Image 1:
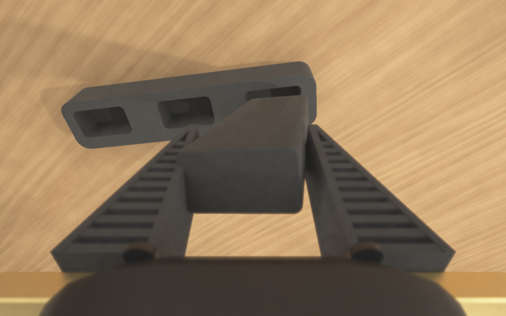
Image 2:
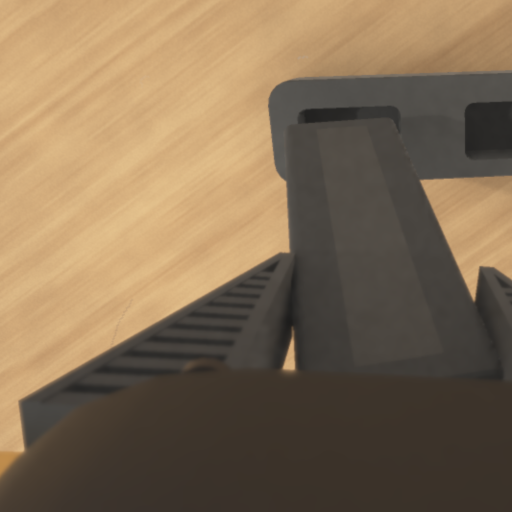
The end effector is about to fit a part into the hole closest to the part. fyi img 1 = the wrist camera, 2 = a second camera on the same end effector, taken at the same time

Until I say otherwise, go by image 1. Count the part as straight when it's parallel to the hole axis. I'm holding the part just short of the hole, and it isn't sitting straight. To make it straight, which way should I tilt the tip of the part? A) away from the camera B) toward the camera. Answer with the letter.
B

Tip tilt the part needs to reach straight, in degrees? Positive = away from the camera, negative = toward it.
-17°

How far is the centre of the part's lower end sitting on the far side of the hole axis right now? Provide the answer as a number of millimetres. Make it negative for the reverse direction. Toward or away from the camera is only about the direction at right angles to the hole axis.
-1.0

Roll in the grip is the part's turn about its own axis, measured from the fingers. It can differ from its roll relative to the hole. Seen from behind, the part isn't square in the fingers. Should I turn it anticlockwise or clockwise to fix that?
clockwise

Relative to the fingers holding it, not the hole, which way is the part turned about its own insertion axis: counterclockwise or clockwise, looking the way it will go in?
Counterclockwise

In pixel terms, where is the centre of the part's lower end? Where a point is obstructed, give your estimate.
[278, 113]

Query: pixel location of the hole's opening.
[274, 103]

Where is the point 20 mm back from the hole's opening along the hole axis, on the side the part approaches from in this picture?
[275, 119]

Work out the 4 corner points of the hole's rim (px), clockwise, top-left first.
[244, 91], [301, 85], [302, 114], [248, 120]

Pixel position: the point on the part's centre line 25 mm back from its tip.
[273, 123]

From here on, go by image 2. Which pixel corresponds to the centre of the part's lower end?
[341, 148]

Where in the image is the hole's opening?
[350, 137]

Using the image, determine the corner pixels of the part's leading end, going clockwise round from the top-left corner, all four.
[284, 125], [392, 118], [393, 169], [291, 178]

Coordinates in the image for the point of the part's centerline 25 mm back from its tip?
[351, 192]

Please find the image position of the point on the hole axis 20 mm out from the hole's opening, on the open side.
[347, 147]

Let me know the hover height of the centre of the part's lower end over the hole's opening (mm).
15.0

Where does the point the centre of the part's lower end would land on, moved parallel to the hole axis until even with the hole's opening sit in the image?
[344, 140]

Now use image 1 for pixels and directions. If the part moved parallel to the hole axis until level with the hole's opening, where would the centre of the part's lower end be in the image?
[277, 101]

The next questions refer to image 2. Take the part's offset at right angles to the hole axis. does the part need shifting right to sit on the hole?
yes

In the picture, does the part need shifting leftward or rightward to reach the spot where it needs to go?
It needs shifting rightward.

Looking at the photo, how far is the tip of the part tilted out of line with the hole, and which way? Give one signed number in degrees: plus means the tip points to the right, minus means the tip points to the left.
-8°

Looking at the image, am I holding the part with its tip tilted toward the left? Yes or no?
Yes
